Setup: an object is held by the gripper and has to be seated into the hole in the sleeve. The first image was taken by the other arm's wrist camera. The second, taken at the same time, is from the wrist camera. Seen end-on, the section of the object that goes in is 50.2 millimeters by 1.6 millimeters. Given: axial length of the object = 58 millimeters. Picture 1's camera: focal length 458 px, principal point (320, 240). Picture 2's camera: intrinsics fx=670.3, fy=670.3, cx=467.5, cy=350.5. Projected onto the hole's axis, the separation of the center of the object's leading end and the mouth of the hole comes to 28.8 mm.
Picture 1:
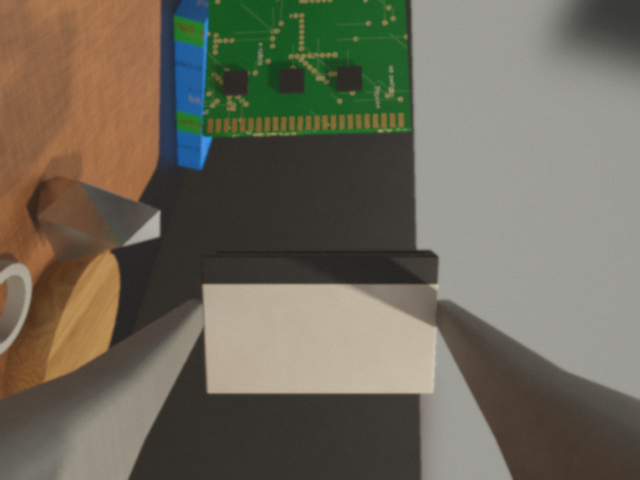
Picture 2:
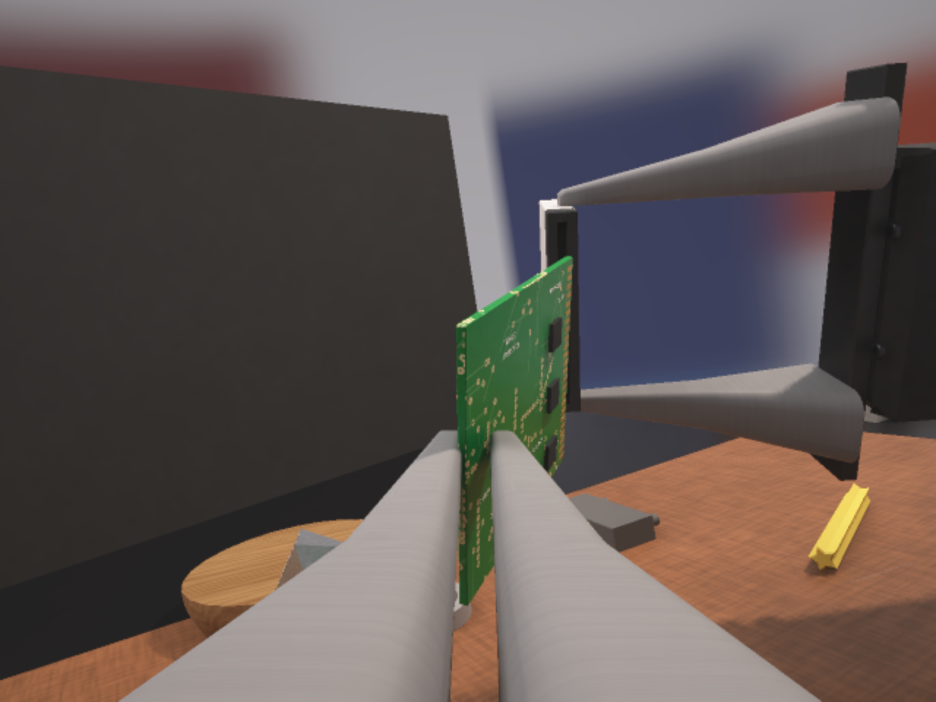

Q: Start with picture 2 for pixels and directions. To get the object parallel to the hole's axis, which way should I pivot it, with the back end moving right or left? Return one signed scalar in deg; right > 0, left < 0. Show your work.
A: Leading end at (564, 362)
50 mm back along its center line: (481, 454)
If it were straight, that would be at (591, 459)
The difference has a component of 104.3 px left
At about 5.97 px/mm, that's 104.3 / 5.97 = 17.5 mm
Its back end leans asin(17.5 / 50) = 20° that way, so its leading end points right
So: 20
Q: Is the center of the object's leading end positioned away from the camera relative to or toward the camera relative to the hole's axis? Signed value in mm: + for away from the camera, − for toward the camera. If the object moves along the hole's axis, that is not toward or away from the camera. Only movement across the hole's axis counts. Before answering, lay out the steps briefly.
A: Picture 2: leading end at (564, 362), hole at (564, 316)
Picture 1: leading end at (305, 133), hole at (320, 252)
Let g be the gap along the axis, d the offset away from picture 2's camera, and s the offset to the right in picture 2
s ≈ -3.3 mm
In picture 2 it looks 10.2 mm out along the axis: 0.27 g + 0.96 d + 0.03 s = 10.2
In picture 1 it looks 28.7 mm out along the axis: 0.98 g - 0.05 d - 0.19 s = 28.7
Solving: g = 28.8 mm, d = 2.6 mm
So: 2.6
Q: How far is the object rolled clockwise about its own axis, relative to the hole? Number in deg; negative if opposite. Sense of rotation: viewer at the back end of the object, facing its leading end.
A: 4
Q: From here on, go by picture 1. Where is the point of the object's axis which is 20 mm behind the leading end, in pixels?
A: (305, 58)
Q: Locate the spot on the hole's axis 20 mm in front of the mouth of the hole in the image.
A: (320, 170)
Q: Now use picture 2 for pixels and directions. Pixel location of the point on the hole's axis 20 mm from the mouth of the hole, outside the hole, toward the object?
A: (571, 337)
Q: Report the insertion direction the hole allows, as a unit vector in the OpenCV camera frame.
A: [0.05, -0.30, 0.95]
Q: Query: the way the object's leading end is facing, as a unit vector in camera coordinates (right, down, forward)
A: [0.41, -0.30, 0.86]
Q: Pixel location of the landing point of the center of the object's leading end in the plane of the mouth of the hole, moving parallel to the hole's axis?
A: (555, 329)
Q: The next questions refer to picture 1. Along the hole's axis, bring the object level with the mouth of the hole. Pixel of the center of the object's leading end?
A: (305, 250)
